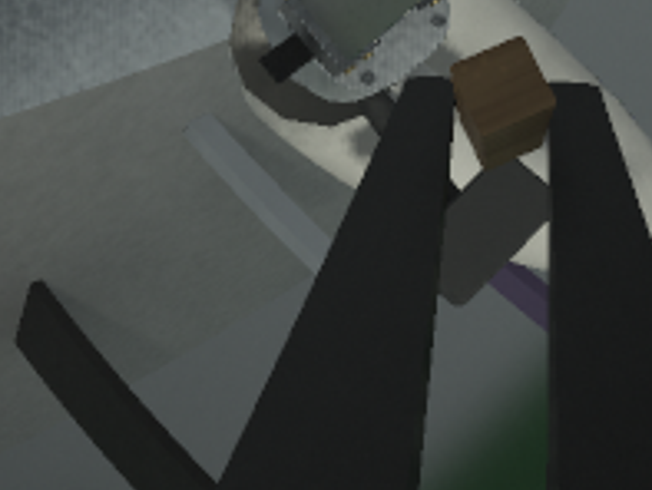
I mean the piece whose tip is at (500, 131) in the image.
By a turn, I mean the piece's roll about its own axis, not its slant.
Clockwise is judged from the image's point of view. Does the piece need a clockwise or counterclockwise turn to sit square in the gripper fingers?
clockwise
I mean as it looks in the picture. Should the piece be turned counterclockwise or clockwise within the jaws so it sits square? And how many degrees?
27 deg clockwise
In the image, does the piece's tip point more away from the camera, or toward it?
away
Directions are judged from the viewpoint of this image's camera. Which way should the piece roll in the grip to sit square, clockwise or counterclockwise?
clockwise
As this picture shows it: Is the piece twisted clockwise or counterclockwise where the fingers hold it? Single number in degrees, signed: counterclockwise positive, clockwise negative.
27
